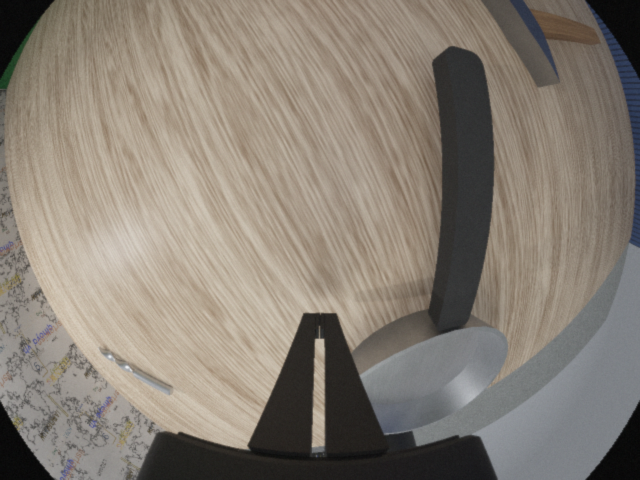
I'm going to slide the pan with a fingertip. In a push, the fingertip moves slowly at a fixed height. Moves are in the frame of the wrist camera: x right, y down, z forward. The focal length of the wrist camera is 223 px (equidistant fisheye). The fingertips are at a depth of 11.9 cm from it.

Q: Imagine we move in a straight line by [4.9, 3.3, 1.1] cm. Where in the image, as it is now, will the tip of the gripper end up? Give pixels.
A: [393, 353]

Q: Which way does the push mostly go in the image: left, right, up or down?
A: right

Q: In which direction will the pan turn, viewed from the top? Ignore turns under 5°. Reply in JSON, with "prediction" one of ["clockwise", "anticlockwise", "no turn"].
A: {"prediction": "no turn"}

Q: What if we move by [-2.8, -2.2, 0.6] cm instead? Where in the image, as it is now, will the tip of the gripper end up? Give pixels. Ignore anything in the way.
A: [271, 276]
